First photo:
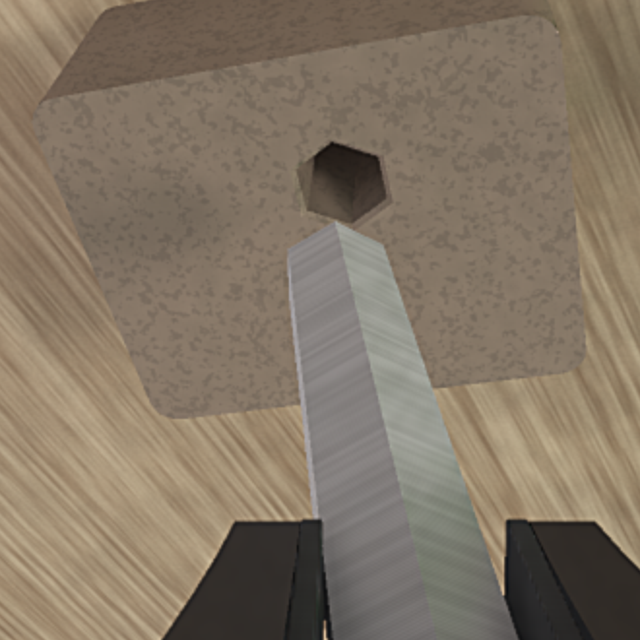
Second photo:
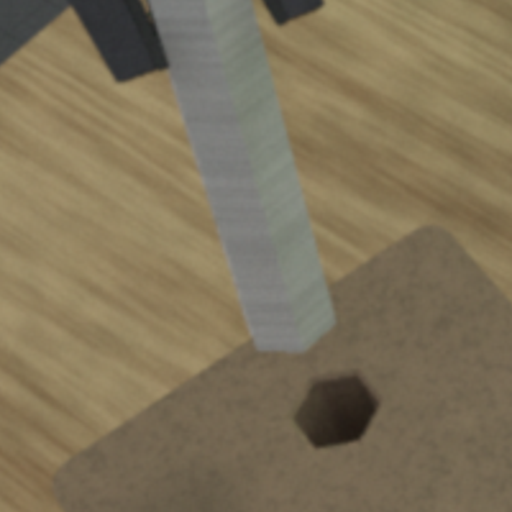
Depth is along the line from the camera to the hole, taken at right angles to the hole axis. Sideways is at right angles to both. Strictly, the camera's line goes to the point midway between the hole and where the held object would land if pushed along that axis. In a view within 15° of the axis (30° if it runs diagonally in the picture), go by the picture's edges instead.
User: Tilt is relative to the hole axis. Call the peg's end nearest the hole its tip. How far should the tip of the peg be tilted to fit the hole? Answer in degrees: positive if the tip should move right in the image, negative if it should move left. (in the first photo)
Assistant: +7.4°

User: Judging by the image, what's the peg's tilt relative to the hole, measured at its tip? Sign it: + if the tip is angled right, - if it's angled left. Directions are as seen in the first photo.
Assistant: -7.4°

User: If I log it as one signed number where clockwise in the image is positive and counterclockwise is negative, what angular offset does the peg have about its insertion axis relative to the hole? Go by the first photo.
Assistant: 11.4°

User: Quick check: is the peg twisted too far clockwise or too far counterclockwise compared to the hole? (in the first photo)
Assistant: clockwise

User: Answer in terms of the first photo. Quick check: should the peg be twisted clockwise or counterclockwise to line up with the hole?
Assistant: counterclockwise

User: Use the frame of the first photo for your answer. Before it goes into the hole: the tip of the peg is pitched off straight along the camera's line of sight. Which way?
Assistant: Away from the lens

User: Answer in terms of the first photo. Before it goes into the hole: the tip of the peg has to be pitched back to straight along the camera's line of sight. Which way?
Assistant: Toward the lens

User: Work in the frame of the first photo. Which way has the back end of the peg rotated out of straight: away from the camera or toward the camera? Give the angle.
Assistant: Toward the camera, 11.4°

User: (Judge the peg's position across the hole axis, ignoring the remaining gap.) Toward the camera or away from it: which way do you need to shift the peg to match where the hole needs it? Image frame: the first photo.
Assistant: Away
